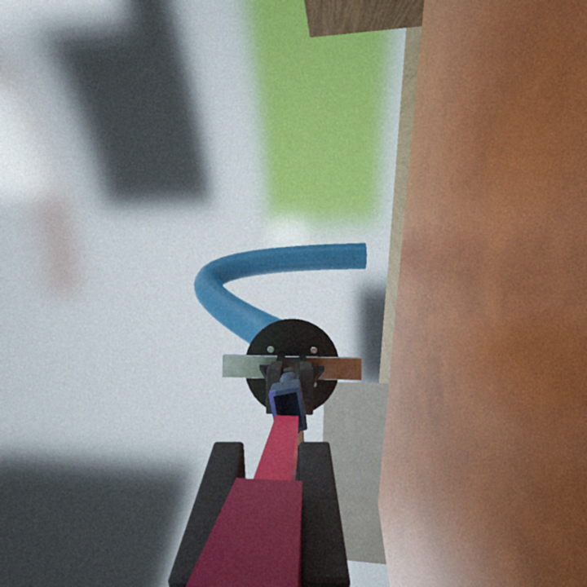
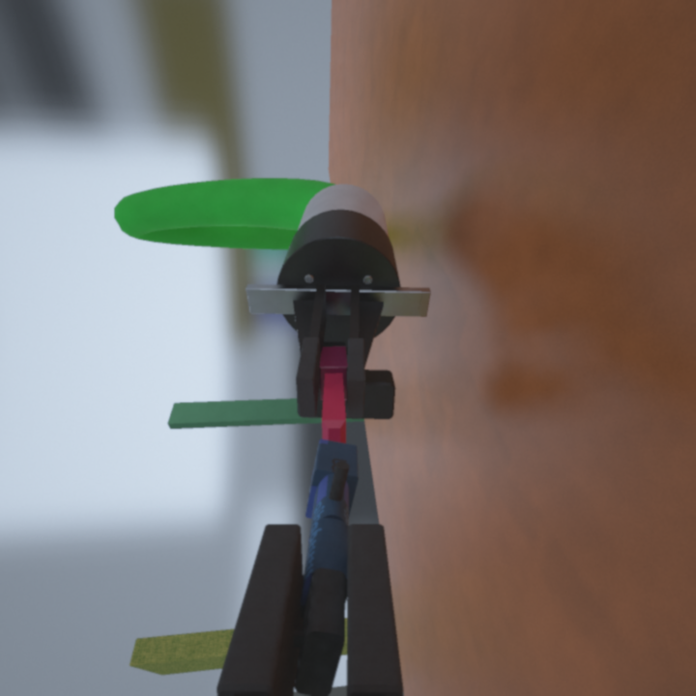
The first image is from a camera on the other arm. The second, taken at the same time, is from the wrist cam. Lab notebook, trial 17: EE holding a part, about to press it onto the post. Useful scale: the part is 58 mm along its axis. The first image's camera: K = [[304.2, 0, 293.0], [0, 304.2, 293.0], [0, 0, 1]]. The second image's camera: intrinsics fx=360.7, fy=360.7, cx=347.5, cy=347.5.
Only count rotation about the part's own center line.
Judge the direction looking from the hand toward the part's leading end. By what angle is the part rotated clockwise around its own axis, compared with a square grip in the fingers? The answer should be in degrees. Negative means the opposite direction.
12
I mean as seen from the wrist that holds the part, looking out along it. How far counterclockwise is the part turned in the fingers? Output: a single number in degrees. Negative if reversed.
-12
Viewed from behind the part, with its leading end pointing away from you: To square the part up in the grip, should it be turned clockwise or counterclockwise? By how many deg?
Counterclockwise, 12°
